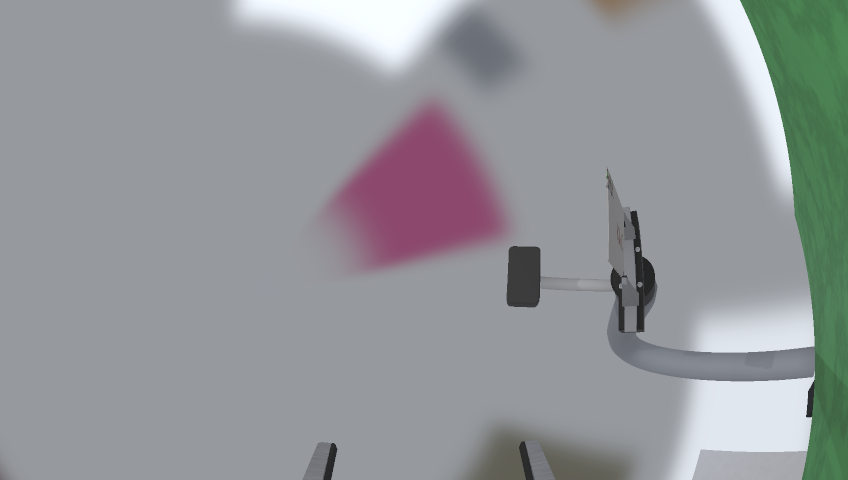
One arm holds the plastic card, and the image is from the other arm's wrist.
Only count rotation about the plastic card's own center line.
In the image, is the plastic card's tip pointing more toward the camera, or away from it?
toward
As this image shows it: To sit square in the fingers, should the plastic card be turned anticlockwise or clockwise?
anticlockwise
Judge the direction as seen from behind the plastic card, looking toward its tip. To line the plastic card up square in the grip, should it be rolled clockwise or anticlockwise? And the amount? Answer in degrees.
clockwise, 5°
